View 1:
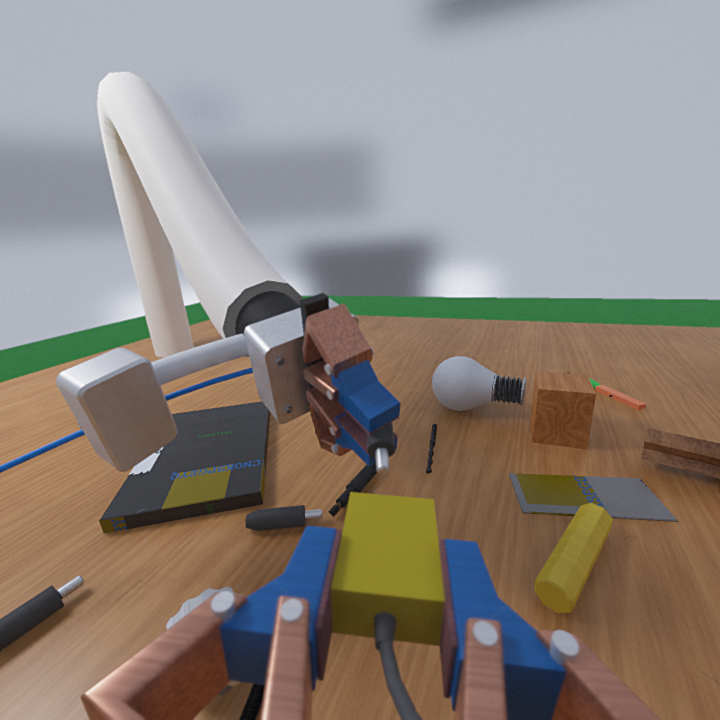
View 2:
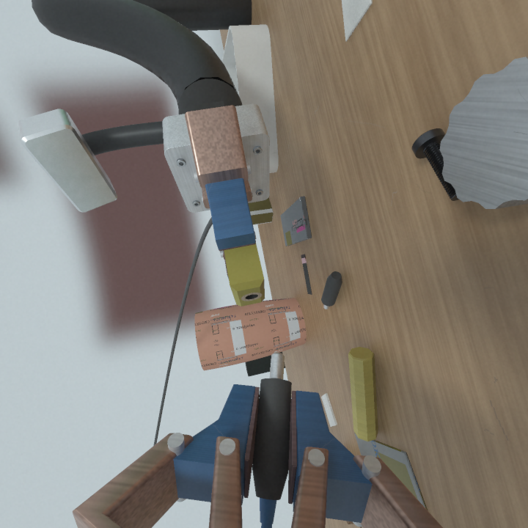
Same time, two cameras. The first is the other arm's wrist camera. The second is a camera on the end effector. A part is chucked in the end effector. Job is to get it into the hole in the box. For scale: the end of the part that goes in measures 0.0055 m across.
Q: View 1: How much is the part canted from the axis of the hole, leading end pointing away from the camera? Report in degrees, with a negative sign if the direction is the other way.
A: +17
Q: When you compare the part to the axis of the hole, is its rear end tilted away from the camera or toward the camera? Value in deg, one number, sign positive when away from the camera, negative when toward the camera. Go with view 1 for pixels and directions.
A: -17
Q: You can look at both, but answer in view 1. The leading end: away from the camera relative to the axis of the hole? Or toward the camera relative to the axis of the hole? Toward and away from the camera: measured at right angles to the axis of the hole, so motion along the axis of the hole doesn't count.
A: Away
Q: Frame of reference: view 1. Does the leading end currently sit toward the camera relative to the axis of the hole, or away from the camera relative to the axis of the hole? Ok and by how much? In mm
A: Away, 6.2 mm
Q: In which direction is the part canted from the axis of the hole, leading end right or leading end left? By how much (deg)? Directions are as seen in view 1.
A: Right, 8 degrees
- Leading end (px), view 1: (383, 471)
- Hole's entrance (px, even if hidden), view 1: (390, 510)
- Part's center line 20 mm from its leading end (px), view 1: (380, 434)
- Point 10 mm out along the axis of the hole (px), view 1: (391, 490)
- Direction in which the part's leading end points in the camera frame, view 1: [0.02, 0.61, -0.79]
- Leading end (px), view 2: (278, 353)
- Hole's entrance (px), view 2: (251, 296)
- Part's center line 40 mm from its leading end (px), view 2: (269, 474)
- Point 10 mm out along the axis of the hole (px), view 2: (255, 317)
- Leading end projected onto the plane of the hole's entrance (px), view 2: (264, 291)
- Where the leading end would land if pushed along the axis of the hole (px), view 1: (378, 524)
